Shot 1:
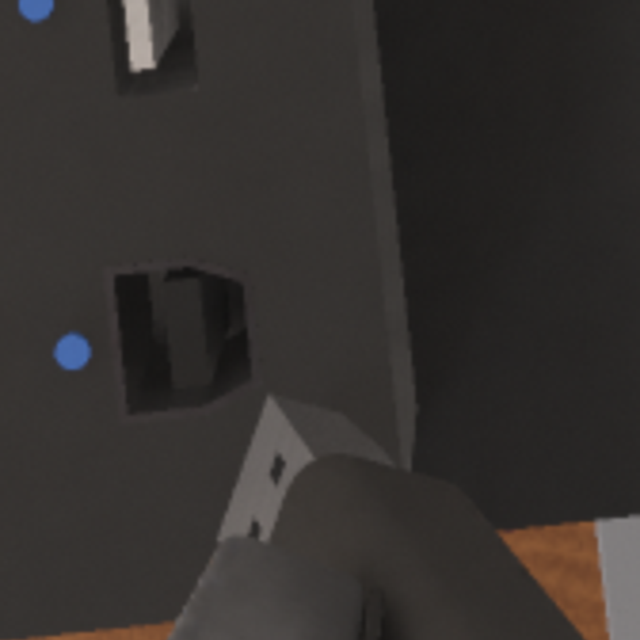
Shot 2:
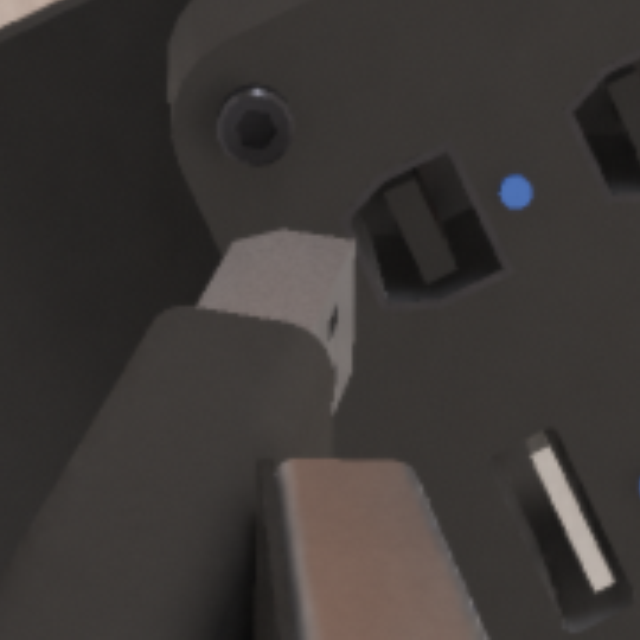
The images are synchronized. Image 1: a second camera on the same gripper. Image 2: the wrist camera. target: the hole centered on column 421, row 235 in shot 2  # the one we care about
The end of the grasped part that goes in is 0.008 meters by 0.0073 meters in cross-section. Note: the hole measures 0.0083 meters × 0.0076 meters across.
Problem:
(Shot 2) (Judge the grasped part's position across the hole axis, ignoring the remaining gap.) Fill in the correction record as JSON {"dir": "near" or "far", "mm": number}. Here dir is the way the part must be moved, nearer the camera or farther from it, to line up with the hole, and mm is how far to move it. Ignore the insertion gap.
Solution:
{"dir": "far", "mm": 3.0}
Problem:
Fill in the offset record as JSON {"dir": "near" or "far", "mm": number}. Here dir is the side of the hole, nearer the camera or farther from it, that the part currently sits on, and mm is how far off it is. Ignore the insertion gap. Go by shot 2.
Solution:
{"dir": "near", "mm": 3.0}
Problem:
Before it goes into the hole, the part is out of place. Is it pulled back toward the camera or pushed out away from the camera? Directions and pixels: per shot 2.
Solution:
Pulled back
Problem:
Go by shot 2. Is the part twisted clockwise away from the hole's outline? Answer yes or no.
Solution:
Yes
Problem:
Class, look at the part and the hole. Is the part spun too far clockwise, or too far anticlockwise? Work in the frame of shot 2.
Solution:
clockwise
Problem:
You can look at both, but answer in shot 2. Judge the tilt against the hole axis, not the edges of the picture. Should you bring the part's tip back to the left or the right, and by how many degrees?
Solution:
The left, 19°
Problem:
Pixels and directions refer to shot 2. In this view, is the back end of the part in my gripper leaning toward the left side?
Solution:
Yes
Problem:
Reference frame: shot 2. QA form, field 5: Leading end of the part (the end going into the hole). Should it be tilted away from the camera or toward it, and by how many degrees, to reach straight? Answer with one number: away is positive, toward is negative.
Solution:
3°
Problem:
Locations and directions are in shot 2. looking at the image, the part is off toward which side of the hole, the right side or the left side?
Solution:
the left side
